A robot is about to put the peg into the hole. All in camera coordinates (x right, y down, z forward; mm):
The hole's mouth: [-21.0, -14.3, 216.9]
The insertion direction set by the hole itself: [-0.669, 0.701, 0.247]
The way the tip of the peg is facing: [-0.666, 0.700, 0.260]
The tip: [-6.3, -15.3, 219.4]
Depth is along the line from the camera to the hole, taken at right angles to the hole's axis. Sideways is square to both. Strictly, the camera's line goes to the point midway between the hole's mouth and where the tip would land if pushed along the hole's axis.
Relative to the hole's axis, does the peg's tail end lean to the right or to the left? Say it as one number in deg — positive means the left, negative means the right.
0
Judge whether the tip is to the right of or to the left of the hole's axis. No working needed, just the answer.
right
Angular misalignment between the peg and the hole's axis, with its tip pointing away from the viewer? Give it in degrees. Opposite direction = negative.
1
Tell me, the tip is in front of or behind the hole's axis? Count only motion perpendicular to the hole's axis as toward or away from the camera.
behind
